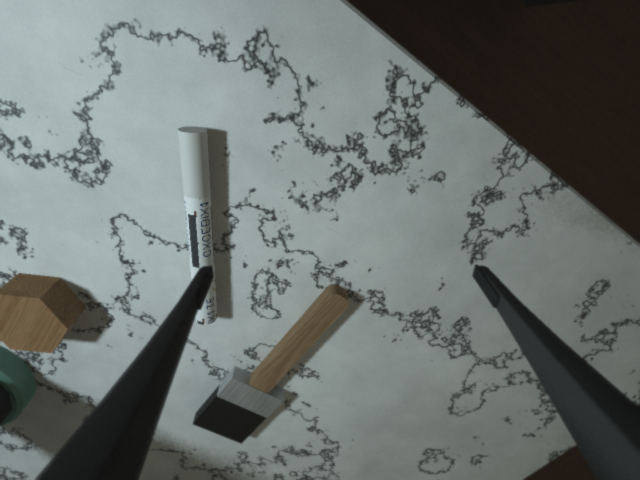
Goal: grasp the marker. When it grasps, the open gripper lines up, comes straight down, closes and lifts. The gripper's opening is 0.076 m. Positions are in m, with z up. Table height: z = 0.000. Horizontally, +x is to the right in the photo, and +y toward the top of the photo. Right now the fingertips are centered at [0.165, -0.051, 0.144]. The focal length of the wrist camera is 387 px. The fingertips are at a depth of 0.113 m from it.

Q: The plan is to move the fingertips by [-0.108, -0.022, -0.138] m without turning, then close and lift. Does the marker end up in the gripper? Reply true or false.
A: true

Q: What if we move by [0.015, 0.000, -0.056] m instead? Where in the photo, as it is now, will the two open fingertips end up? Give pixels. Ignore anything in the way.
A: [279, 197] and [459, 197]

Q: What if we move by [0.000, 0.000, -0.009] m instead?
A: [219, 254] and [462, 254]
